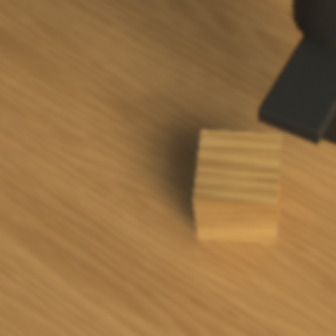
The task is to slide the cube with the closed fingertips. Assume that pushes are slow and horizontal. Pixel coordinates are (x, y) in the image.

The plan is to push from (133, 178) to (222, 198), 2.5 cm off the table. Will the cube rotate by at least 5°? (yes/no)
yes
